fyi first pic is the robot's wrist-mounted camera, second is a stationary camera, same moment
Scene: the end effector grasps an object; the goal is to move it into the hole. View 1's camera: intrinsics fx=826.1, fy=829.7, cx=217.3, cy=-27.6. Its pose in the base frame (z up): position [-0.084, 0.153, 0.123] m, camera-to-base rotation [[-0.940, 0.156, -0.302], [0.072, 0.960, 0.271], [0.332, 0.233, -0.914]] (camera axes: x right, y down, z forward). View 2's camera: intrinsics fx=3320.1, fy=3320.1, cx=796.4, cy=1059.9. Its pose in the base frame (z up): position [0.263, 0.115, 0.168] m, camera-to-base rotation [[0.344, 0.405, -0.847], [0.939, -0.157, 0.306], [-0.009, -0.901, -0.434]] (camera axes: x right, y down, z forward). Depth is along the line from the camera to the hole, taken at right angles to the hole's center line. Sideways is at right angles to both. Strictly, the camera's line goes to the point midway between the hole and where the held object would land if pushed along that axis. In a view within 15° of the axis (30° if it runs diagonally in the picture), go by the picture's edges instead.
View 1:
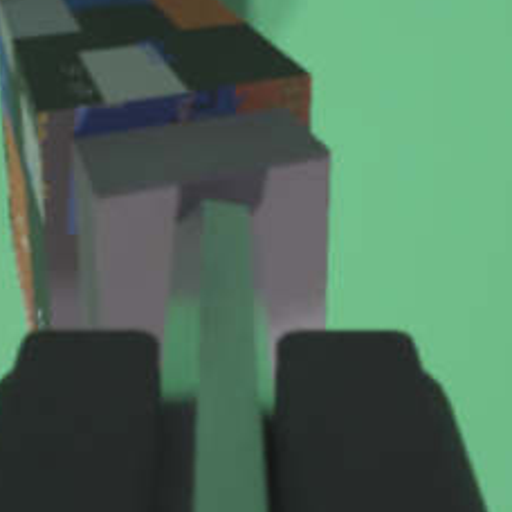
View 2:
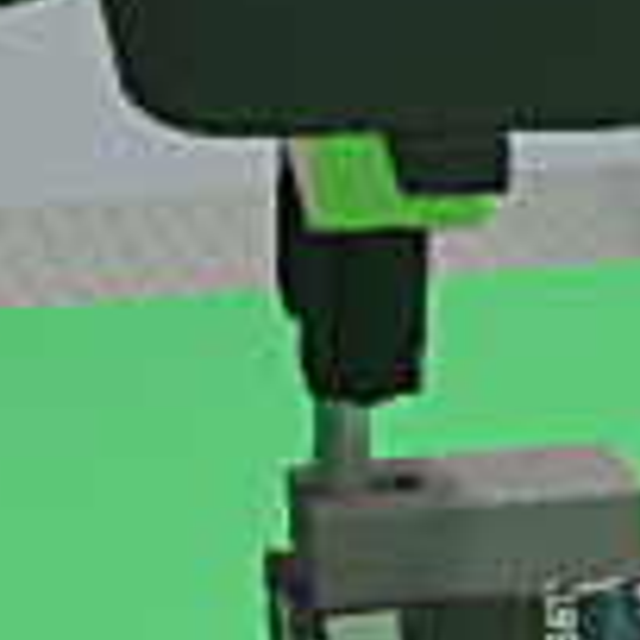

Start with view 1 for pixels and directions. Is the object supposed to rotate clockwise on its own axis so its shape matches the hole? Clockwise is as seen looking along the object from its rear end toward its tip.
Yes
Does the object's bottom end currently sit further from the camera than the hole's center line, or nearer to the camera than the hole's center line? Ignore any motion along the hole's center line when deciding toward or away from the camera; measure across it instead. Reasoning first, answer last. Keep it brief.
View 1: tip at (217, 232), hole at (213, 281)
View 2: tip at (340, 478), hole at (389, 484)
Let g be the gap along the axis, d the offset away from view 1's camera, and s the offset to the right in view 1
s ≈ 2.4 mm
In view 1 it looks -3.1 mm out along the axis: 0.63 g + 0.78 d - 0.02 s = -3.1
In view 2 it looks 0.9 mm out along the axis: 0.96 g + 0.16 d + 0.22 s = 0.9
Solving: g = 1.2 mm, d = -4.9 mm
So: Nearer
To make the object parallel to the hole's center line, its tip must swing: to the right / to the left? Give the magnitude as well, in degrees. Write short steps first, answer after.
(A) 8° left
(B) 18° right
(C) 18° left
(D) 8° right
Tip at (217, 232)
20 mm back along its center line: (217, 423)
If it were straight, that would be at (323, 398)
The difference has a component of 103.6 px to the left
At about 16.45 px/mm, that's 103.6 / 16.45 = 6.3 mm
Its rear end leans asin(6.3 / 20) = 18° that way, so its tip points to the right
So: C
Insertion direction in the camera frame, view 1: [-0.33, -0.23, 0.91]
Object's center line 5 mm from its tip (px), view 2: (341, 441)
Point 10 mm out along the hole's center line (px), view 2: (383, 397)
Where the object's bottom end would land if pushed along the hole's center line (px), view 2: (341, 488)
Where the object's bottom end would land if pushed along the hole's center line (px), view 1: (213, 225)
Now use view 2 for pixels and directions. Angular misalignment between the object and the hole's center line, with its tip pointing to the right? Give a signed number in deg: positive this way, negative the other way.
-5
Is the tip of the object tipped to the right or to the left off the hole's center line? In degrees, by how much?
5° left
